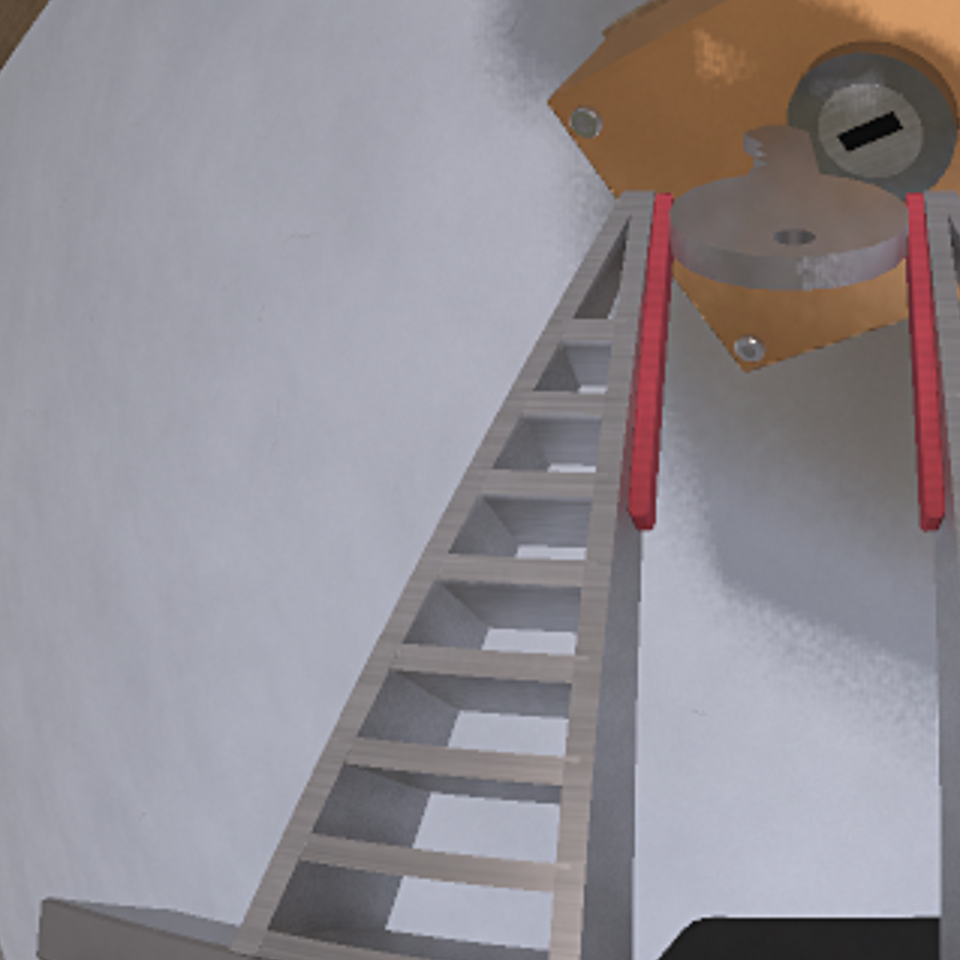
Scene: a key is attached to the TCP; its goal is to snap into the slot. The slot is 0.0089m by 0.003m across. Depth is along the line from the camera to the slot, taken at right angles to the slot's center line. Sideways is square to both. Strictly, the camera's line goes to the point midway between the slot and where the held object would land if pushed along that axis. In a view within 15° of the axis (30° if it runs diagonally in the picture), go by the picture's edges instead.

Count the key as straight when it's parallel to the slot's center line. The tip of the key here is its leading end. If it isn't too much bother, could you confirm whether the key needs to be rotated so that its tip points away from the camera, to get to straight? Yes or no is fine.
No
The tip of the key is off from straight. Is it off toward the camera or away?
away
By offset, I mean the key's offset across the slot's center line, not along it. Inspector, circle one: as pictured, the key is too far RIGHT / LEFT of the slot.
Left
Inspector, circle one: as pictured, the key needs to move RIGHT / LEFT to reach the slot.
Right
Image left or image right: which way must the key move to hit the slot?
Image right
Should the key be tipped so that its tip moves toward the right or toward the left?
Its tip should move toward the right.
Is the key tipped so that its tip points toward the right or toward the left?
Its tip points toward the left.
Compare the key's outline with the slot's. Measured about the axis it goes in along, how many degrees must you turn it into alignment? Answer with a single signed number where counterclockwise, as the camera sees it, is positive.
+31.7 degrees
